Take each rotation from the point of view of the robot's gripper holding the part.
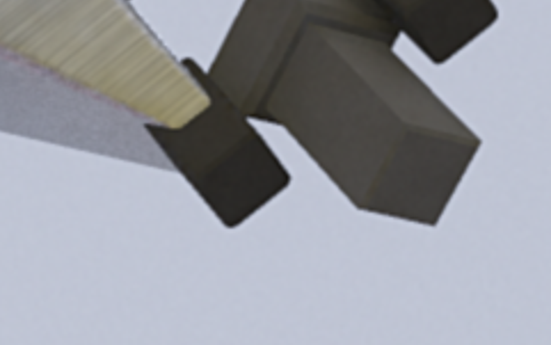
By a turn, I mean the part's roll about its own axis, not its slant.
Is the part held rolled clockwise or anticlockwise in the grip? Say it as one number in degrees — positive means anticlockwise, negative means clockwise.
-31
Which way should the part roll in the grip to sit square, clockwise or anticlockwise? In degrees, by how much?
31° anticlockwise
